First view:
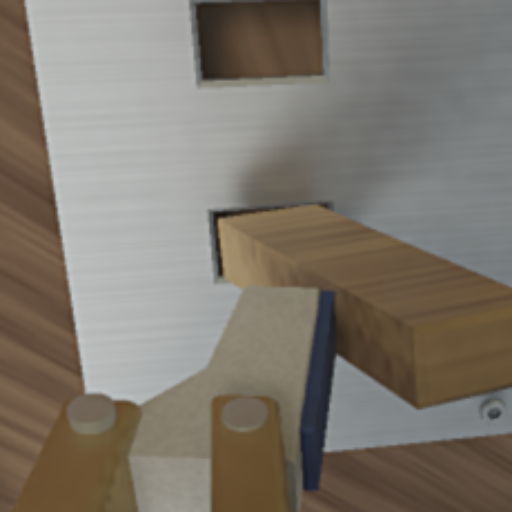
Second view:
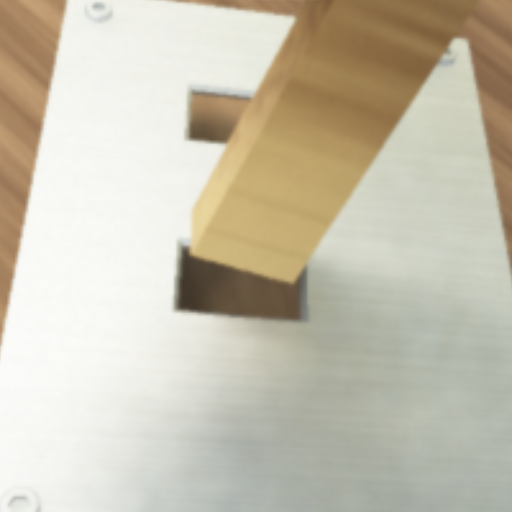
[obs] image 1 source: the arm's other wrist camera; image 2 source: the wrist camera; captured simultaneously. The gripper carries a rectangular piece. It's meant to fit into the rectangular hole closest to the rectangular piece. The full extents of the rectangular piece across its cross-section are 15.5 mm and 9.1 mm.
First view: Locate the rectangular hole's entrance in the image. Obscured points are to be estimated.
(273, 243)
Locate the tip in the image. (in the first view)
(268, 239)
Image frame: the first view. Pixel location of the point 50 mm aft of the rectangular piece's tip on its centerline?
(410, 316)
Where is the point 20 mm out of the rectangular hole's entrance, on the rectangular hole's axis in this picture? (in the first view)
(284, 301)
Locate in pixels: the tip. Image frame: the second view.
(239, 251)
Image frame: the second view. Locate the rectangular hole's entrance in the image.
(241, 279)
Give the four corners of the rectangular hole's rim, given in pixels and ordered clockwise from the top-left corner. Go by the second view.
(182, 241), (300, 252), (302, 317), (178, 307)
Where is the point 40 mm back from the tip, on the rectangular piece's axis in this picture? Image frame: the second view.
(373, 27)
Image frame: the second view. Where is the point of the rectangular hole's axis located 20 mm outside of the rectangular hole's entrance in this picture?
(264, 194)
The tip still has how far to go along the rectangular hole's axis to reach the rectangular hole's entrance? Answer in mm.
3.7 mm
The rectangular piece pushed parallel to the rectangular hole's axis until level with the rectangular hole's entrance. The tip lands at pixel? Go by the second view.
(235, 265)
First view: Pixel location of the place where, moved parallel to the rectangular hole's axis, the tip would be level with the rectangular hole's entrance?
(266, 229)
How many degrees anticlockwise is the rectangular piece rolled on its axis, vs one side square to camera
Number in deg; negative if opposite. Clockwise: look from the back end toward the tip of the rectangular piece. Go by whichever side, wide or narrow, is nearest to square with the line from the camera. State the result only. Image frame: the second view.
23.0
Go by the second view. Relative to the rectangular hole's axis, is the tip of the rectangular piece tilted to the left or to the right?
Left
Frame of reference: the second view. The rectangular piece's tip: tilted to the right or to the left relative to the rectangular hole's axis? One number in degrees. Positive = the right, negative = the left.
-13.1
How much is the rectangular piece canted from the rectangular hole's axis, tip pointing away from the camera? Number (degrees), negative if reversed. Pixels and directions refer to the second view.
-15.3
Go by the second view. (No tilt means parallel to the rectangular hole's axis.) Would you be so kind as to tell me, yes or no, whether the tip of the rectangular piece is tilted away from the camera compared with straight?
No
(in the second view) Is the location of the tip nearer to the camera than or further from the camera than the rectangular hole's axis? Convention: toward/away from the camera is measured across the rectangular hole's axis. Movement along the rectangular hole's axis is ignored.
Further
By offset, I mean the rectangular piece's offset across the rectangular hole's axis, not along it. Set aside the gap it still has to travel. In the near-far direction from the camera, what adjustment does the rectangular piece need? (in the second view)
Move it nearer the camera.
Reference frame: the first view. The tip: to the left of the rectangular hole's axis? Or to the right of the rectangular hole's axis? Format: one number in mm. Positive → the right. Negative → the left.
-0.7
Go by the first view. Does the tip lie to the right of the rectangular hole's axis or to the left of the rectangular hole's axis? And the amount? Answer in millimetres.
Left, 0.7 mm
